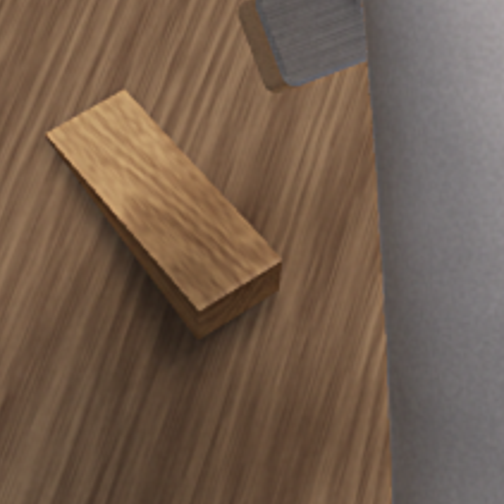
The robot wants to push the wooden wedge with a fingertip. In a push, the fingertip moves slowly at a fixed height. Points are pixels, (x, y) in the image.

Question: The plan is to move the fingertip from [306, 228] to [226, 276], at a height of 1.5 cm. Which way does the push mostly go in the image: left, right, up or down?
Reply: left

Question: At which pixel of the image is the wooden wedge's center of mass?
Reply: [180, 228]

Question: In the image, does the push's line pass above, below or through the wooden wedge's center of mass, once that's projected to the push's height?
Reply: Below it

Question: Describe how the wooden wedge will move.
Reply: It slides, and turns clockwise by about 20° (seen from above).
